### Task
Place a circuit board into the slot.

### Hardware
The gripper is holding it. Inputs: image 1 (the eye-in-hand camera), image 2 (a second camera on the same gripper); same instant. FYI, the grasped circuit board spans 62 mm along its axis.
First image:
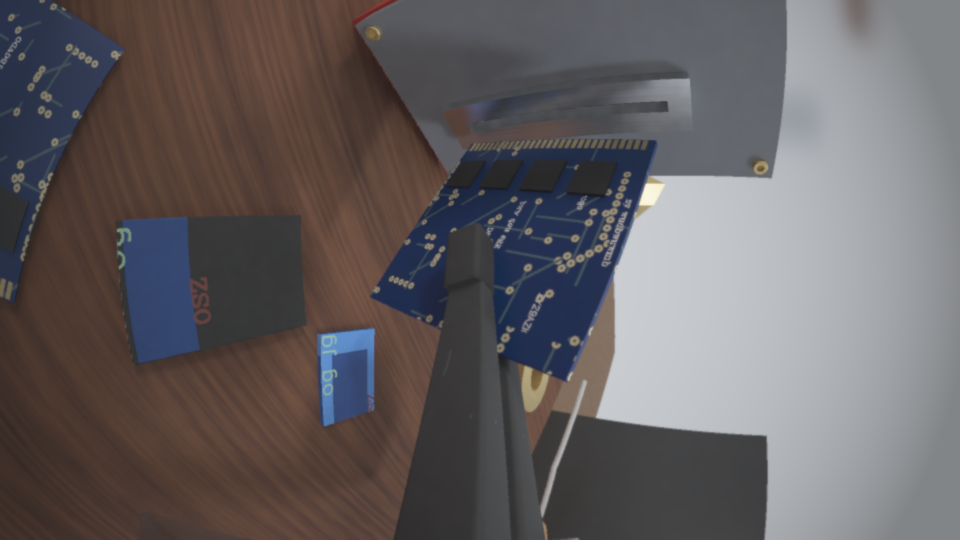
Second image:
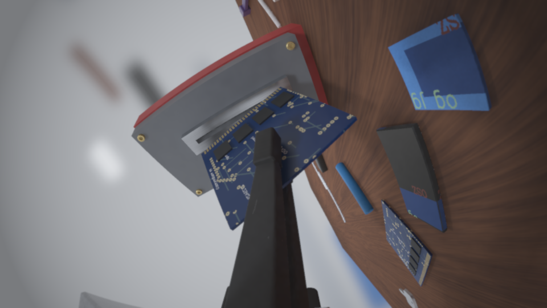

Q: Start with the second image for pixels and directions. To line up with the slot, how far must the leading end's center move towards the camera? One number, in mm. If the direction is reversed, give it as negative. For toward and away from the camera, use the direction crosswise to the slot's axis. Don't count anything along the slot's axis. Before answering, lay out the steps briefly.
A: The second image: leading end at (241, 120), slot at (238, 117)
The first image: leading end at (551, 141), slot at (560, 114)
Let g be the gap along the axis, d the offset away from the second image's camera, and s the offset to the right in the second image
s ≈ 1.3 mm
In the second image it looks 2.1 mm out along the axis: 0.49 g + 0.87 d - 0.01 s = 2.1
In the first image it looks 8.4 mm out along the axis: 0.56 g - 0.8 d + 0.23 s = 8.4
Solving: g = 9.9 mm, d = -3.2 mm
Answer: -3.2
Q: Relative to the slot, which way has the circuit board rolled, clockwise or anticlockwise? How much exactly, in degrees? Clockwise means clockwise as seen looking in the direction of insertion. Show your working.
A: Across its leading end, its midline runs from (203, 153) to (279, 88)
Matched to the slot, that would run from (200, 150) to (281, 92)
So it's rolled about 5° anticlockwise
Answer: 5° anticlockwise
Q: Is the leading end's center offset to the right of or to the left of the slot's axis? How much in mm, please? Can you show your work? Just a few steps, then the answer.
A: Leading end at (241, 120), slot at (238, 117)
Gap along the axis ≈ 10.0 mm
Pushed straight in, it lands at (238, 112)
Its miss has a component of 2.0 px to the right
Scale that way ≈ 1.57 px/mm
Offset = 2.0 / 1.57 = 1.3 mm
Answer: 1.3 mm right
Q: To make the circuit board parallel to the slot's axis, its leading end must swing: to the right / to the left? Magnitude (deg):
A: 12° right
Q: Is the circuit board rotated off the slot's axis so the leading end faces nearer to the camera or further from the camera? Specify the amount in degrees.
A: 7° further
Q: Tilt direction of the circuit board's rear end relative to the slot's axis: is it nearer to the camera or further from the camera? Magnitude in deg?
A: 7° nearer
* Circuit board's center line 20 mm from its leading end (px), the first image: (523, 190)
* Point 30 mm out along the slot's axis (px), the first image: (541, 179)
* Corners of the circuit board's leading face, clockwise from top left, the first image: (474, 143), (652, 139), (653, 144), (476, 146)
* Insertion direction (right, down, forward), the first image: [0.32, -0.82, 0.47]
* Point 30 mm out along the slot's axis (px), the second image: (246, 143)
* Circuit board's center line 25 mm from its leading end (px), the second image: (257, 135)
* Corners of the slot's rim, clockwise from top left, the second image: (195, 140), (281, 90), (283, 95), (198, 144)
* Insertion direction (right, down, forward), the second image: [-0.28, -0.61, 0.74]
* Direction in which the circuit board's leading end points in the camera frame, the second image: [-0.44, -0.44, 0.78]
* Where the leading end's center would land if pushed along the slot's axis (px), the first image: (557, 122)
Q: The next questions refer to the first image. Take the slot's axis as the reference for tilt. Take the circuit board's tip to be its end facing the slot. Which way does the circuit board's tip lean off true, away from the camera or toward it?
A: Toward
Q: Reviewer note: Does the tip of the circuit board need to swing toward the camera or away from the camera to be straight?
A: The tip needs to swing 10° away from the camera.
